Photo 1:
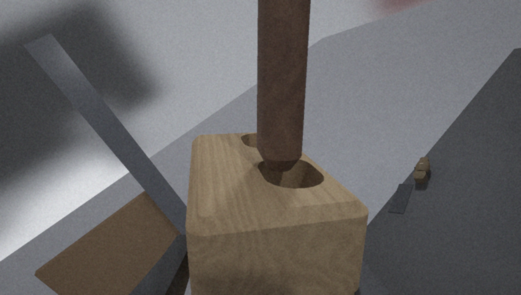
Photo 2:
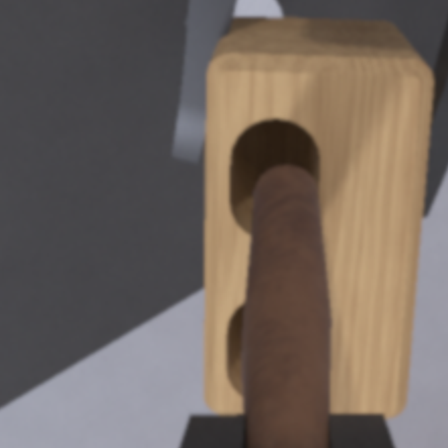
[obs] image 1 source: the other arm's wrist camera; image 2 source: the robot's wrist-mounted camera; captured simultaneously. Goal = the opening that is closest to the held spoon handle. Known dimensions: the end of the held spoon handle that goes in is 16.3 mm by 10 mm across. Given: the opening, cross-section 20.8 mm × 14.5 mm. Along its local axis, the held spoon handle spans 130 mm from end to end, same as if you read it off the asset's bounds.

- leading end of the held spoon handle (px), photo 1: (277,165)
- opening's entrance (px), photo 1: (289,170)
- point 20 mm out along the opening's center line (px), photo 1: (292,89)
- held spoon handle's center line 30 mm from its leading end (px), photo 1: (281,43)
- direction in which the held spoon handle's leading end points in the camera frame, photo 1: [-0.01, 0.96, 0.29]
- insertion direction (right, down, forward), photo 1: [0.00, 0.96, 0.29]
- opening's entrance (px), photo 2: (274,181)
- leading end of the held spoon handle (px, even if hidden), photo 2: (285,205)
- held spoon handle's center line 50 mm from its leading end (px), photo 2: (286,368)
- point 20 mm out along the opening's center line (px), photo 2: (274,228)
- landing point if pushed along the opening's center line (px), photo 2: (285,205)
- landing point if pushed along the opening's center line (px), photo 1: (277,165)

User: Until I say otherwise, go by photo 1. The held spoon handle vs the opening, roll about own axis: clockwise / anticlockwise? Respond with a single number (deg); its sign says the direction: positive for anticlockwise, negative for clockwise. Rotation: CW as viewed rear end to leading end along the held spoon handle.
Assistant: -1

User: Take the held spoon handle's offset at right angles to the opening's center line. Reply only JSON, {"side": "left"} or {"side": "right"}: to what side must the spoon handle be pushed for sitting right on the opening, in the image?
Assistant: {"side": "right"}

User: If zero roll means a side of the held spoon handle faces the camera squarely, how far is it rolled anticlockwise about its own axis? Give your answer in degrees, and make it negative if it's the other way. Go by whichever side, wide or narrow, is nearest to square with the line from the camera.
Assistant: 15

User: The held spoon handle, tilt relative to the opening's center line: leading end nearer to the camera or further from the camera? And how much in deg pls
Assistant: 0 degrees

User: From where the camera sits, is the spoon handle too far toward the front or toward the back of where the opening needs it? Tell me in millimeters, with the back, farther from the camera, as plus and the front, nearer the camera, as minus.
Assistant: +3.3 mm

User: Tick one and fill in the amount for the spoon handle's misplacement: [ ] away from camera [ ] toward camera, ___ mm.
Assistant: Away from camera, 3.3 mm
